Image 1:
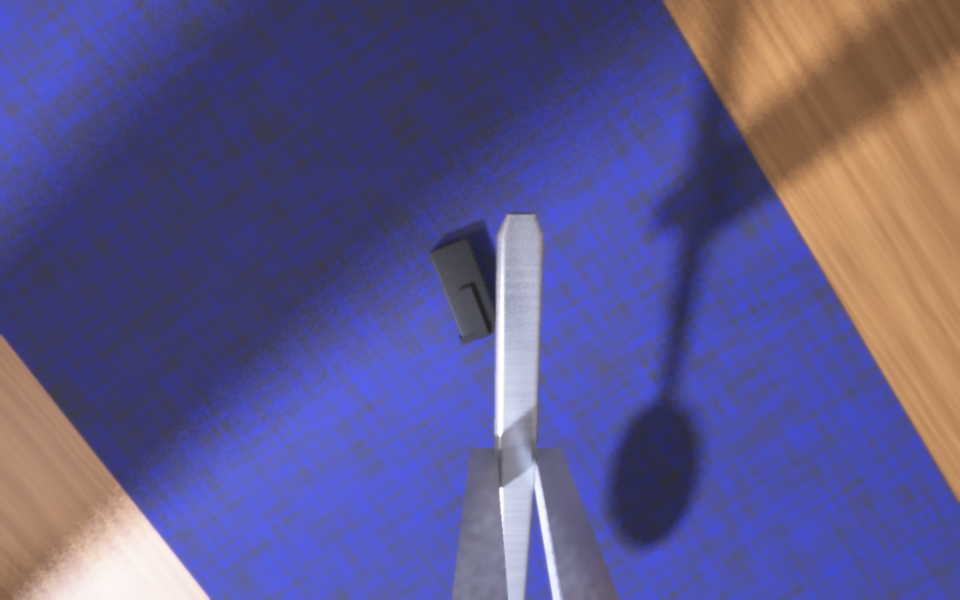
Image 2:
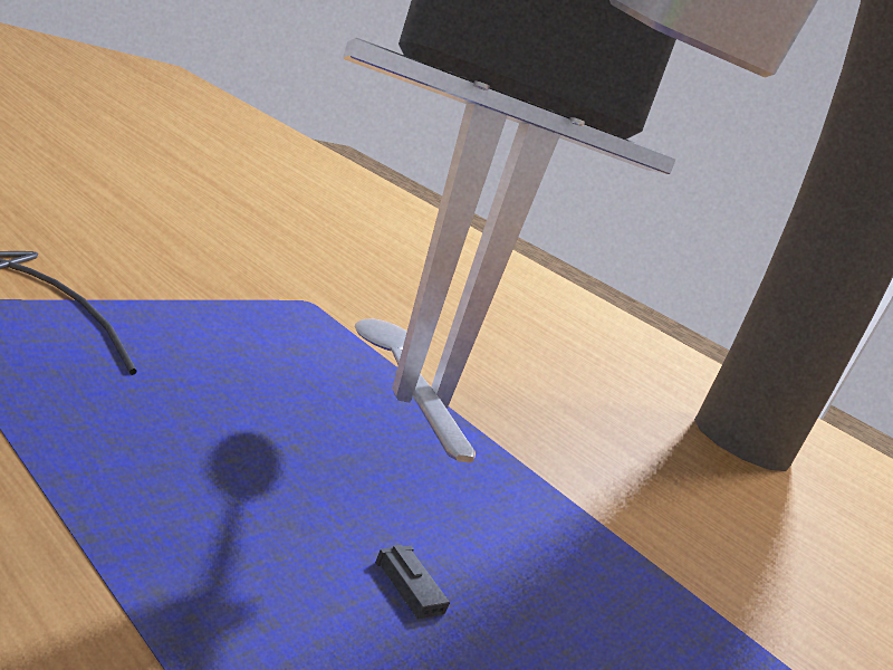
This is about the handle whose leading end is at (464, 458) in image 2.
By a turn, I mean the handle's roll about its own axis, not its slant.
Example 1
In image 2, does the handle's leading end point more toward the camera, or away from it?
Toward
